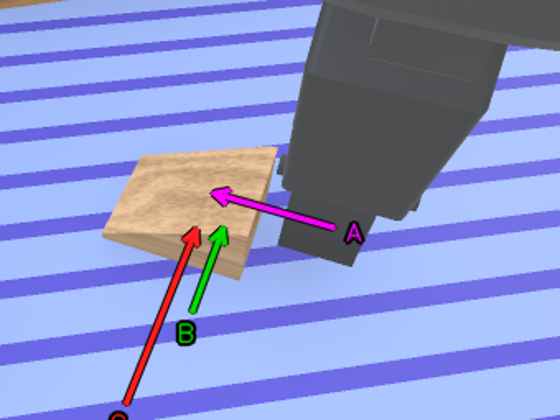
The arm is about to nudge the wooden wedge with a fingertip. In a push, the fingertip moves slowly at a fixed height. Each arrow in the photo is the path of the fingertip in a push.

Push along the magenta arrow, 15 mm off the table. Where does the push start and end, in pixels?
From [333, 227] to [214, 193]

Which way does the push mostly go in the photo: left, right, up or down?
left

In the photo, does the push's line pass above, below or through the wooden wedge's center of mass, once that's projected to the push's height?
Through it

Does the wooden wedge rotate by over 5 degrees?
No.
